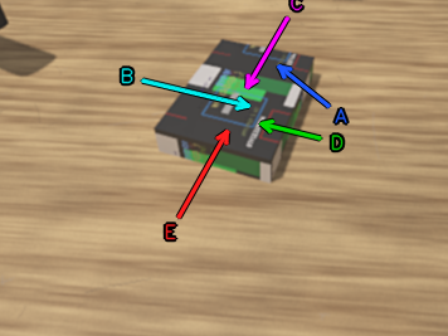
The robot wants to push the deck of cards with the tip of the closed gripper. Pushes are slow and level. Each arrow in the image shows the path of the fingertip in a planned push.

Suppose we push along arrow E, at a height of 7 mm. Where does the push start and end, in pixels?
From (179, 216) to (226, 132)

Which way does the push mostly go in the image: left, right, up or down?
up

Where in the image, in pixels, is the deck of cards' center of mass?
(242, 100)

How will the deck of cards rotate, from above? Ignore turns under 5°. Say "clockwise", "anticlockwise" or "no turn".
no turn
